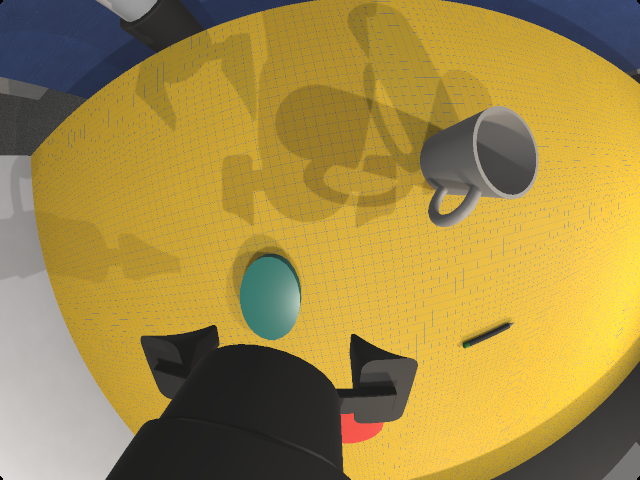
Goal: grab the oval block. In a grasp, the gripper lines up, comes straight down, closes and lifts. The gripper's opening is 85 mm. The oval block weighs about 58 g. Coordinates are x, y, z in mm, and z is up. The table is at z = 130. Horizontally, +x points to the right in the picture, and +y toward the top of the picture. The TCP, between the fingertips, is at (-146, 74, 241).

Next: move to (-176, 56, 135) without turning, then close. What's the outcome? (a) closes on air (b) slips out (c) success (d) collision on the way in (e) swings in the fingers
c

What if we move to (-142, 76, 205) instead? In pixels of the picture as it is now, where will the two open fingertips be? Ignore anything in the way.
(240, 309) and (351, 314)

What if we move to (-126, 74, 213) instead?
(257, 317) and (374, 321)

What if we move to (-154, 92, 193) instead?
(228, 284) and (334, 289)

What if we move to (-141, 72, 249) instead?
(221, 346) and (359, 355)

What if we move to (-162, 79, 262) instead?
(181, 342) and (323, 359)

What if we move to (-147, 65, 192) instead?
(241, 314) and (343, 319)

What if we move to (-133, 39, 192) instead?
(259, 340) and (358, 344)

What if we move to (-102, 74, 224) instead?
(287, 327) and (410, 327)
